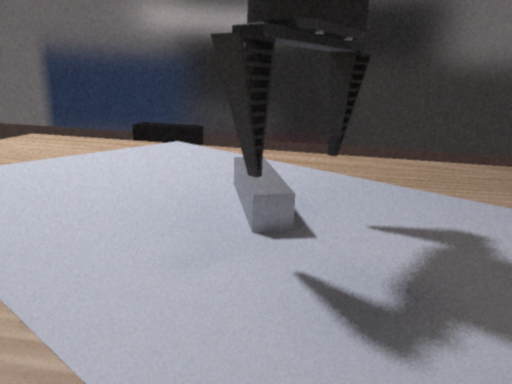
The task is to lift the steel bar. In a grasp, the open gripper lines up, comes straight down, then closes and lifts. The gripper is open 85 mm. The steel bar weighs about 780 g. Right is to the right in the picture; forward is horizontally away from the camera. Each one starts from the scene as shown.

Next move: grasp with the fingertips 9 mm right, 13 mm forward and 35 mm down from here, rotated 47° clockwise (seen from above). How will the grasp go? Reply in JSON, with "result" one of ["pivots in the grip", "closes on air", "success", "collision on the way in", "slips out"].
{"result": "pivots in the grip"}

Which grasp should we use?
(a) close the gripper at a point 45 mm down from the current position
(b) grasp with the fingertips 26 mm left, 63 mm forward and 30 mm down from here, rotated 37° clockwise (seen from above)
(b)

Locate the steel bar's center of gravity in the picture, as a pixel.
(258, 188)

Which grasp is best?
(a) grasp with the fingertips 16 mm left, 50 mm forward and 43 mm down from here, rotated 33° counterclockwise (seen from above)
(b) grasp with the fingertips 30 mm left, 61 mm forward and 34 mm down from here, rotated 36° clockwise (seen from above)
(b)

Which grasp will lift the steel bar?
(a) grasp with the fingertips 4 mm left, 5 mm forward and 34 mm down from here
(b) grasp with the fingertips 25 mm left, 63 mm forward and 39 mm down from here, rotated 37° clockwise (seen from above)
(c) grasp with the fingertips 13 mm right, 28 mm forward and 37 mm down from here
(b)

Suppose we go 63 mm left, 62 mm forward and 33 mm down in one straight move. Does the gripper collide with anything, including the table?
Yes.
